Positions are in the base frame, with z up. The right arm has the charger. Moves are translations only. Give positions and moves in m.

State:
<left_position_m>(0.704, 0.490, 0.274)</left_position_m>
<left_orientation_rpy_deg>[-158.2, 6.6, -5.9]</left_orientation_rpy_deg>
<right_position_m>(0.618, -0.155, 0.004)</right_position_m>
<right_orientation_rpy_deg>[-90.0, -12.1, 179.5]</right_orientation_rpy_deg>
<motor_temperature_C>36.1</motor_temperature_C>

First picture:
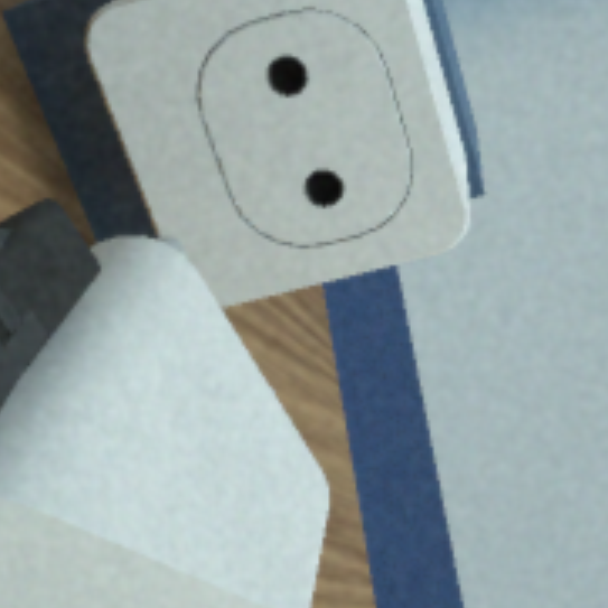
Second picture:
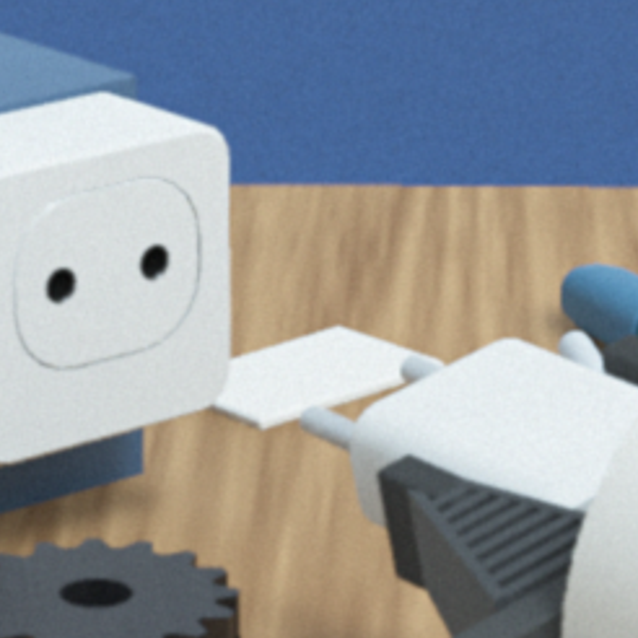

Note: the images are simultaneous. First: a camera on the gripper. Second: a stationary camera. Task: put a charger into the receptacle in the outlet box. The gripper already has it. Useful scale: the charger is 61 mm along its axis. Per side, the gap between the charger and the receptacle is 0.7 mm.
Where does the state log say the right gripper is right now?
(0.618, -0.155, 0.004)

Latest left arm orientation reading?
[-158.2, 6.6, -5.9]

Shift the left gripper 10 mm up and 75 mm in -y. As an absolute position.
(0.704, 0.415, 0.284)
